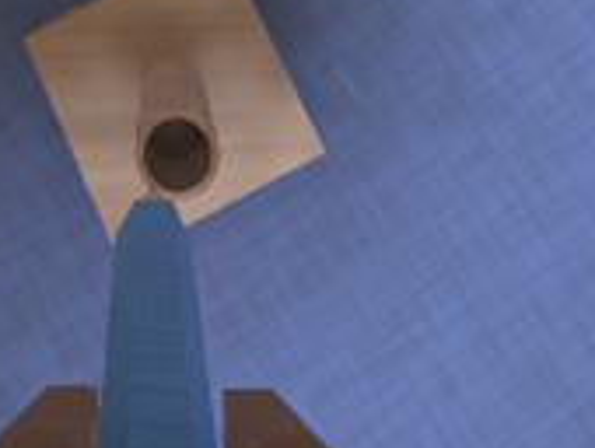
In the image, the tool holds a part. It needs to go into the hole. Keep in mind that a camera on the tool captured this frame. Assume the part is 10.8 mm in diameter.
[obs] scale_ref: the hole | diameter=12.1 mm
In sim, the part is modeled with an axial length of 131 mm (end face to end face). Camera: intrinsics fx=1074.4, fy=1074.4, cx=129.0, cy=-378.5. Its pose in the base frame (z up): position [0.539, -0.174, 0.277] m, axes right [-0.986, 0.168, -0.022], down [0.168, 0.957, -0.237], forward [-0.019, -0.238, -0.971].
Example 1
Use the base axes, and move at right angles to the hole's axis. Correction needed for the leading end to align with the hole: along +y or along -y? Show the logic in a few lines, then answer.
Move right ≈ 4.5 mm, along [-0.99, 0.17, 0.00]
Move down in the image ≈ -3.3 mm, along [0.17, 0.99, 0.00]
y: 4.5 × 0.17 + -3.3 × 0.99 = -2.5 mm
Answer: -y
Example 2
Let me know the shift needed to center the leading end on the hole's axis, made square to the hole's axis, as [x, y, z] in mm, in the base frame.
[-5.0, -2.4, 0.0]
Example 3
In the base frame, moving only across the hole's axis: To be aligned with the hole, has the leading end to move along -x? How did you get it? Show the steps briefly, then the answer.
Move right ≈ 4.5 mm, along [-0.99, 0.17, 0.00]
Move down in the image ≈ -3.3 mm, along [0.17, 0.99, 0.00]
x: 4.5 × -0.99 + -3.3 × 0.17 = -5.0 mm
Answer: yes
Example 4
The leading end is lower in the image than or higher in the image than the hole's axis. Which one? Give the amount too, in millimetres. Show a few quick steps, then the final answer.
Leading end at (151, 189), hole at (177, 154)
Gap along the axis ≈ 9.2 mm
Pushed straight in, it lands at (151, 175)
Its miss has a component of 20.3 px down in the image
Scale that way ≈ 6.24 px/mm
Offset = 20.3 / 6.24 = 3.3 mm
Answer: 3.3 mm lower
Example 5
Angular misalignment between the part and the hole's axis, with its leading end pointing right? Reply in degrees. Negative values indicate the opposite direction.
0
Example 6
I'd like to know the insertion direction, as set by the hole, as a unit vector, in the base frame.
[0.00, 0.00, -1.00]
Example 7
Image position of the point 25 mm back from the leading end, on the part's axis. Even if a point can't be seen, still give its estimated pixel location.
(152, 236)
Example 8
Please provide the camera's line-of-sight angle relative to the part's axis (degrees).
14
